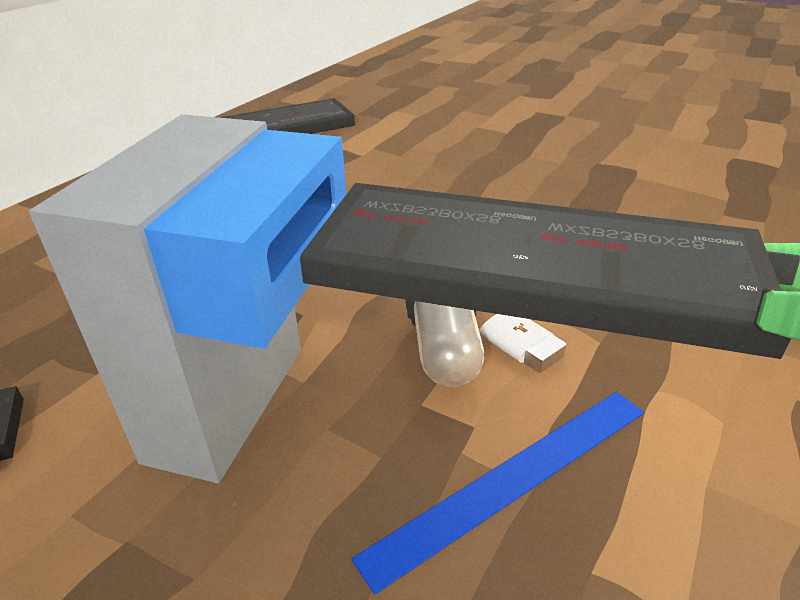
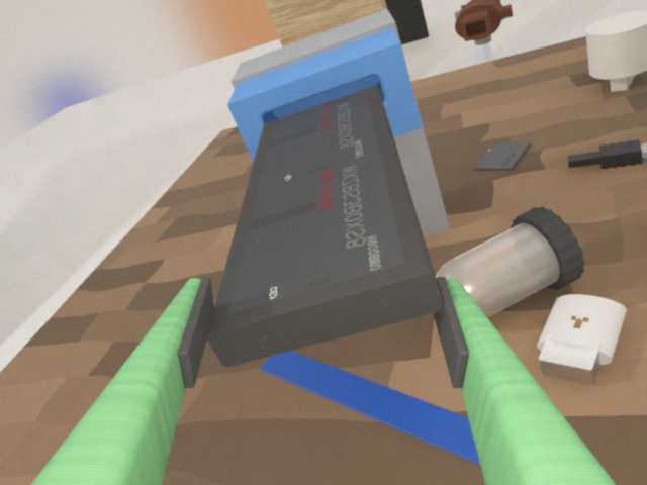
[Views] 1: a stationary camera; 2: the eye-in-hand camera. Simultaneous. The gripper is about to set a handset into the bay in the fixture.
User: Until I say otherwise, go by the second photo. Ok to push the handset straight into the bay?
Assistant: Yes. It's lined up and straight, so slide it straight in.

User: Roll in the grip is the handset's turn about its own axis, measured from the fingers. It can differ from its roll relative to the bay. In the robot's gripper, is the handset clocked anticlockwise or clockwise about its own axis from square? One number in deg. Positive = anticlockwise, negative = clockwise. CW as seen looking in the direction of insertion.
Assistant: 19
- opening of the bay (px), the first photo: (305, 225)
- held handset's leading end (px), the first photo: (332, 228)
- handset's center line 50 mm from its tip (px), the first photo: (484, 249)
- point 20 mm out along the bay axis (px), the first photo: (363, 233)
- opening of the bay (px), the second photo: (322, 109)
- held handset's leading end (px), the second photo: (323, 116)
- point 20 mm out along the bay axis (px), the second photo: (322, 125)
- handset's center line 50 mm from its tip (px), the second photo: (322, 167)
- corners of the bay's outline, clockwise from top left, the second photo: (260, 115), (377, 74), (386, 103), (271, 142)
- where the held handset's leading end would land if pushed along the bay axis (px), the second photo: (323, 109)
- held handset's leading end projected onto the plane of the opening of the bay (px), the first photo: (305, 225)
